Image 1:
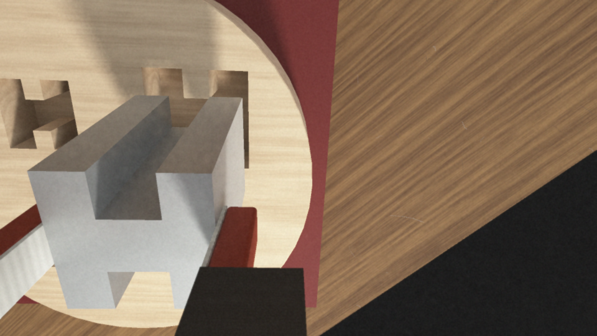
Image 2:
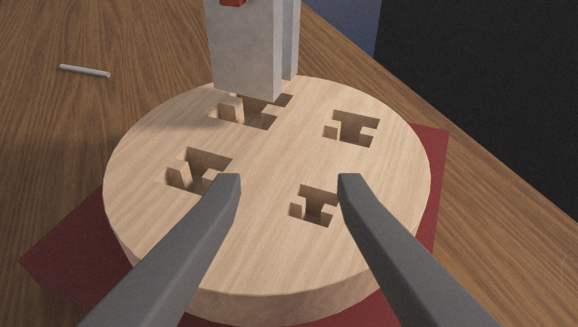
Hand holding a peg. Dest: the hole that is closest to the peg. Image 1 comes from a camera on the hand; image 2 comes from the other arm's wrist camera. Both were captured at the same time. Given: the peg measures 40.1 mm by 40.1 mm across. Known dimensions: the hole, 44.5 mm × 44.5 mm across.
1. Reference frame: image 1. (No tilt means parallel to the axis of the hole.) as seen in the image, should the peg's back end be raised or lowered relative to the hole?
it should be raised.
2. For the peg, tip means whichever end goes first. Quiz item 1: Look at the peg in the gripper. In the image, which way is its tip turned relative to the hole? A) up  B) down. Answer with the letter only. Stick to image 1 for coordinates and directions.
A
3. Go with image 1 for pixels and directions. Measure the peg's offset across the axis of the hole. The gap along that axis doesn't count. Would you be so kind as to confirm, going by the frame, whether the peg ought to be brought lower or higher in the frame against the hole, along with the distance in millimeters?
Higher, 5.0 mm
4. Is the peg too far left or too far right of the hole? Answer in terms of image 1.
right
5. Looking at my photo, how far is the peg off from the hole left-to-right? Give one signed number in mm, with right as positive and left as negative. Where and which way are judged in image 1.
+1.8 mm
